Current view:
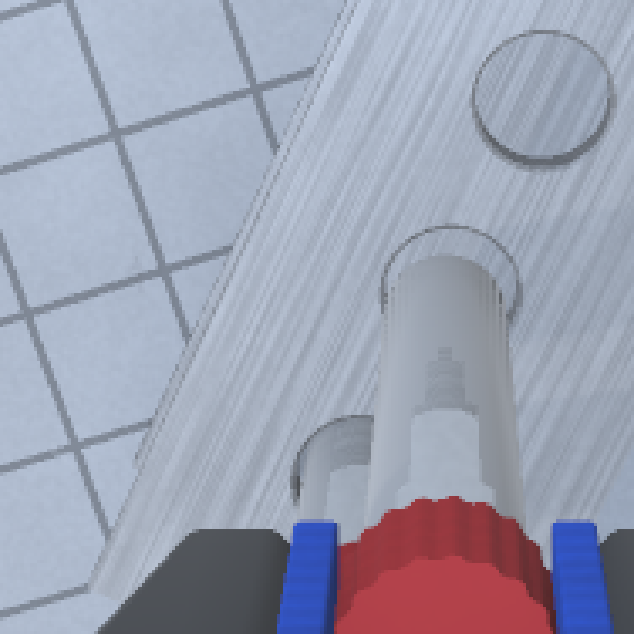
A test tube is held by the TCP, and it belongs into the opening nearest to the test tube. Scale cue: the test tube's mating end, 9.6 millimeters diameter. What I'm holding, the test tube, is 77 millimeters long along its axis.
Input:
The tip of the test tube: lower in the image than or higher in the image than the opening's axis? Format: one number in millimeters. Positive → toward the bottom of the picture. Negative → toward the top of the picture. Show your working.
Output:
Tip at (445,311), opening at (451,295)
Gap along the axis ≈ 5.5 mm
Pushed straight in, it lands at (445,295)
Its miss has a component of 0.3 px toward the bottom of the picture
Scale that way ≈ 12.12 px/mm
Offset = 0.3 / 12.12 = 0.0 mm
Final answer: 0.0
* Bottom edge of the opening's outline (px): (451,359)
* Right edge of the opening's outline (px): (518,295)
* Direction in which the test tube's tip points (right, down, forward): [0.00, -0.19, 0.98]
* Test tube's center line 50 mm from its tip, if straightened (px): (446,508)
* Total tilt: 0°
